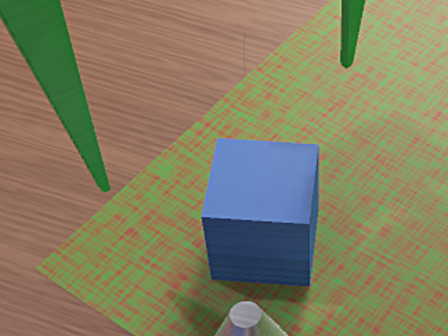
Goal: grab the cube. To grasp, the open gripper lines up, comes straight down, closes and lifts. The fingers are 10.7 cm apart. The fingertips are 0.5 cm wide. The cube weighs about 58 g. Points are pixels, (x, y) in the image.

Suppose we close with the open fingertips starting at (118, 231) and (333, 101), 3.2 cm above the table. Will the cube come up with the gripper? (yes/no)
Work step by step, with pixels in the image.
Way in: clear.
The fingers overlap it by 0.8 cm from their tips.
They meet a corner or a slope.
That's too steep for friction to hold.
Answer: no
